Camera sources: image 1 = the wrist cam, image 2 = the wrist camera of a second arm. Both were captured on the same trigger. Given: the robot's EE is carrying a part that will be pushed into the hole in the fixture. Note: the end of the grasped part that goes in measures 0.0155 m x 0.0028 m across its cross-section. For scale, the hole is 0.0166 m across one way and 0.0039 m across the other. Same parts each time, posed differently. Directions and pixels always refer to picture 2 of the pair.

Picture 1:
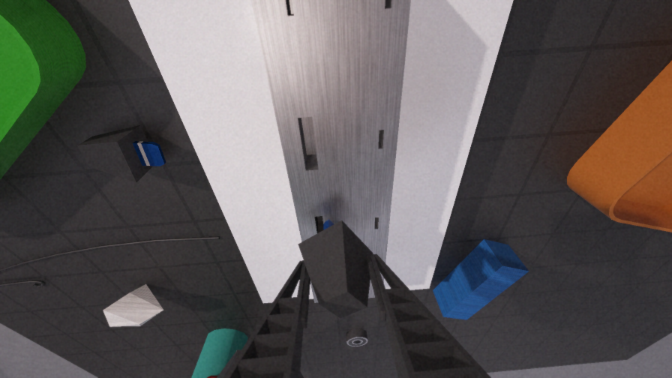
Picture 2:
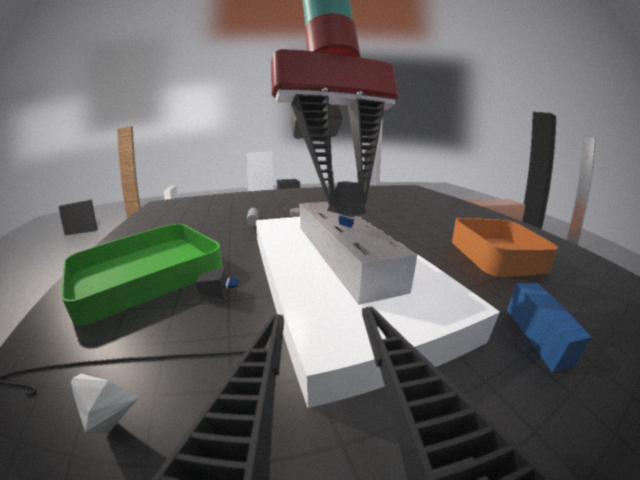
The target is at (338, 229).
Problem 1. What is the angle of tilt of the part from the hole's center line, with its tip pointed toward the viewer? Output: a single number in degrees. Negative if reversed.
0.3

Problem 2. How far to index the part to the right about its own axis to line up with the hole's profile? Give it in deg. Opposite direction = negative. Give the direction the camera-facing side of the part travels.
-30.3

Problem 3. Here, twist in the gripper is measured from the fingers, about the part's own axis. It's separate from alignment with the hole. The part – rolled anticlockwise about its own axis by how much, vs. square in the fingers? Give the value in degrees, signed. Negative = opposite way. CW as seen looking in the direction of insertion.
30.3

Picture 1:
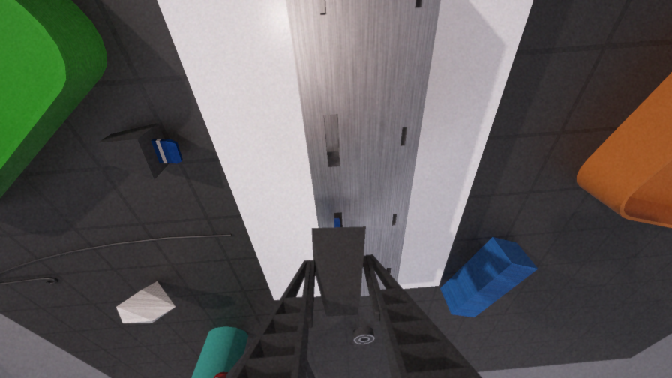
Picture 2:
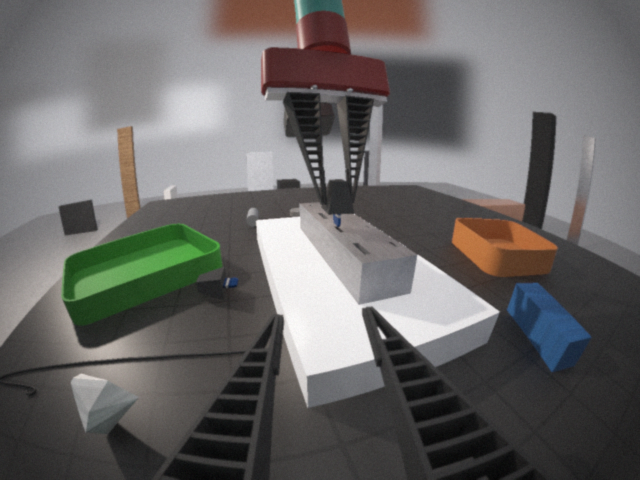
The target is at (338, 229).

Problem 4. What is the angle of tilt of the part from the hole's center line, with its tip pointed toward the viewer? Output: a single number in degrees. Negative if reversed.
0.1

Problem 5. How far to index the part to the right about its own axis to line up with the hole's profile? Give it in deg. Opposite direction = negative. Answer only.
4.7

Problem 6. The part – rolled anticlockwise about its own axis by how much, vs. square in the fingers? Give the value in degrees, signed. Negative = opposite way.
-4.7

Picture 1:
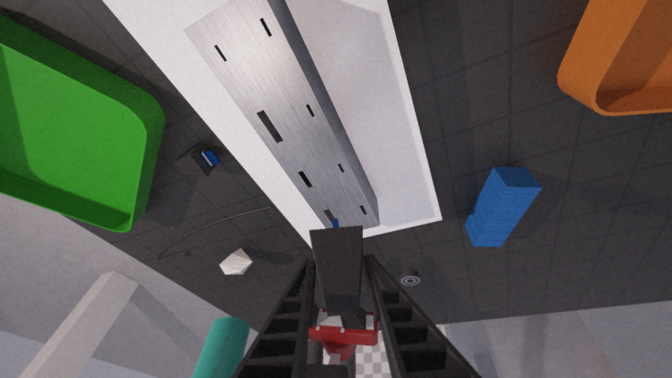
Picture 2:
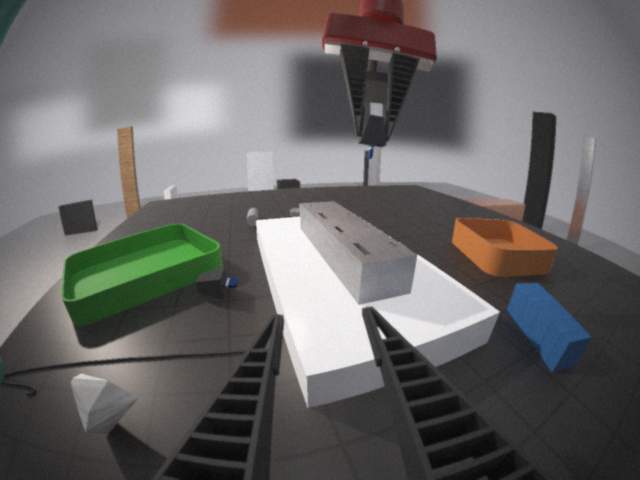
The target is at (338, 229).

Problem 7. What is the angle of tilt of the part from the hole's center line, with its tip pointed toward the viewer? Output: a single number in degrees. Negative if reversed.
5.2

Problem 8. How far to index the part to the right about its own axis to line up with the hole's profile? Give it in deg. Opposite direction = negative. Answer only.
20.7

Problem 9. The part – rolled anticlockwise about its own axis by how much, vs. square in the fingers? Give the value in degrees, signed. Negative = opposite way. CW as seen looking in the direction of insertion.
0.0

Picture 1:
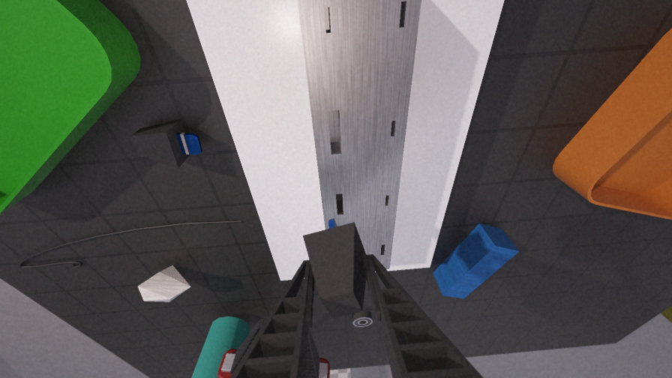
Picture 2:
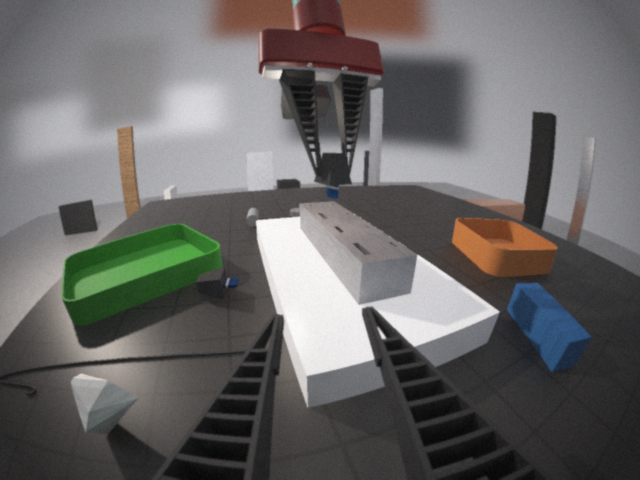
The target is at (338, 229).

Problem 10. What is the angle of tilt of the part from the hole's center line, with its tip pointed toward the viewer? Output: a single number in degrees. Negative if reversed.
0.4

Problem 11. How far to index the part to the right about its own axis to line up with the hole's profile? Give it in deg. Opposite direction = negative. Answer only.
-13.4

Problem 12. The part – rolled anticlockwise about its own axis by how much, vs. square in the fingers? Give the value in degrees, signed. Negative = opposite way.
13.4

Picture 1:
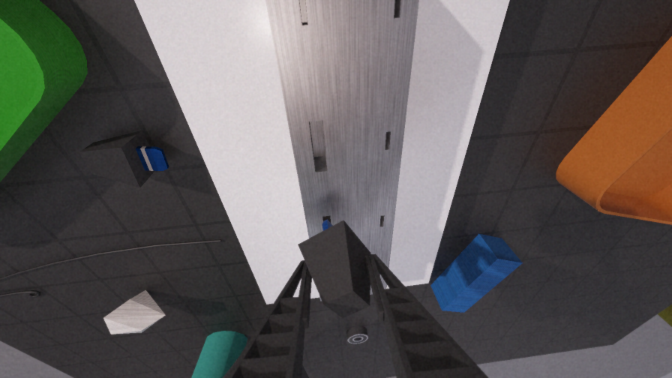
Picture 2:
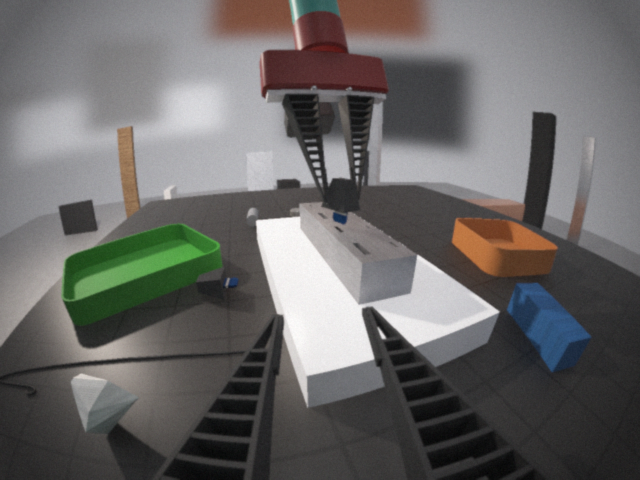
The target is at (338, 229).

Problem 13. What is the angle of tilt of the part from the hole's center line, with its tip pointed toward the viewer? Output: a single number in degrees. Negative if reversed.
0.9

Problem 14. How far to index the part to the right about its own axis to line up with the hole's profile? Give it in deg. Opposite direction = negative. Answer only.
-26.5

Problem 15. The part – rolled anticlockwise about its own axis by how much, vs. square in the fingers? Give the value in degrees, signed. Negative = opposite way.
26.5
